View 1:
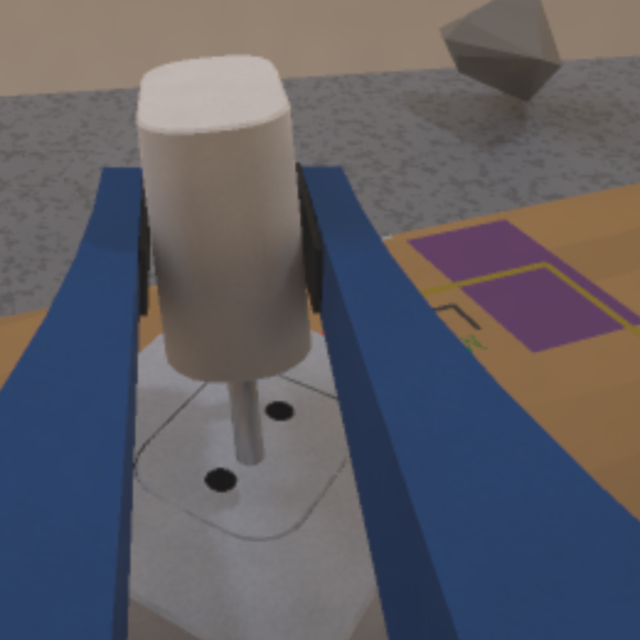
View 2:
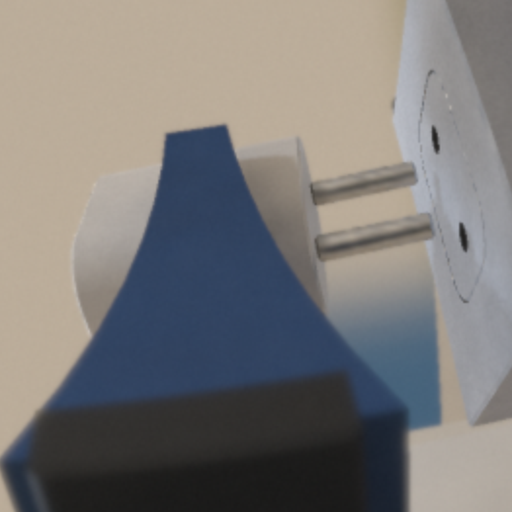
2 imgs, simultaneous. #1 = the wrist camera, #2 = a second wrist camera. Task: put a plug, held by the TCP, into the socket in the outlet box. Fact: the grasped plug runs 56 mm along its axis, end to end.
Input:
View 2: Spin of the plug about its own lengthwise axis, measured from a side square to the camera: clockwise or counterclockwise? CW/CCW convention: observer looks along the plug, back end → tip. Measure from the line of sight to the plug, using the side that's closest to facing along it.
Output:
Clockwise
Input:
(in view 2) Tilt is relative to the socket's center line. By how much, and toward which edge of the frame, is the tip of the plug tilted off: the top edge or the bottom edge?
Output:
2° toward the top edge
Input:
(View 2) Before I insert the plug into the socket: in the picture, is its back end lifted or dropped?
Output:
Dropped
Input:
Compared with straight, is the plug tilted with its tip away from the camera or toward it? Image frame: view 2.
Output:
It's tilted with its tip toward the camera.
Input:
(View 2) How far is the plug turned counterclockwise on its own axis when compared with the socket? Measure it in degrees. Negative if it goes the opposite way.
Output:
35
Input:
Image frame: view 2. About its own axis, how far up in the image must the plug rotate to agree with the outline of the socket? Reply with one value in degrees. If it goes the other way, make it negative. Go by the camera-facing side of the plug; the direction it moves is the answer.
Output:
-35
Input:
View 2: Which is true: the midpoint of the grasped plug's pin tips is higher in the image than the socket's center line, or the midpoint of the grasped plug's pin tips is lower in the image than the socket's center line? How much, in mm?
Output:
0.9 mm lower
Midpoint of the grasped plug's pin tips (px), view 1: x=246, y=421
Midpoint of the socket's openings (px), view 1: x=251, y=443
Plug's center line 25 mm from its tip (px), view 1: x=230, y=279
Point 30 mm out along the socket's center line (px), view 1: x=255, y=284
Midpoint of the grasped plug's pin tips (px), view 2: x=424, y=197
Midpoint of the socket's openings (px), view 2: x=449, y=187
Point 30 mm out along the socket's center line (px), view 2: x=272, y=216
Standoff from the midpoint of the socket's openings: 4.5 mm
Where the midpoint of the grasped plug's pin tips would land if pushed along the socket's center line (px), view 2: x=449, y=192
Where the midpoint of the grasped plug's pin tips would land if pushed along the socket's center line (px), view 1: x=245, y=444
